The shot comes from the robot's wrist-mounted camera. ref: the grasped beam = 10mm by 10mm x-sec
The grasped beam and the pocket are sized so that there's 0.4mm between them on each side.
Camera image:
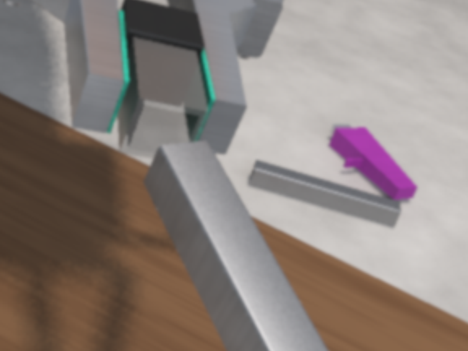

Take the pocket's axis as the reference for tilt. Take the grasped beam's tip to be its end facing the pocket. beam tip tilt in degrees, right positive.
-16
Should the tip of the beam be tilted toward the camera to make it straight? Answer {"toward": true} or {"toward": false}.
{"toward": false}
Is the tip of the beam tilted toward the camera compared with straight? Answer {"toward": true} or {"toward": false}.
{"toward": true}
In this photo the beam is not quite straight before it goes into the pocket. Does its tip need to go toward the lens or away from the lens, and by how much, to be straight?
Away from the lens, 13°
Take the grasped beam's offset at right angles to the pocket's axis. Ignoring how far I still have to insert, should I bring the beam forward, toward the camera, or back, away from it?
I should bring it back.
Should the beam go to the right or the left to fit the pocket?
It should go to the left.
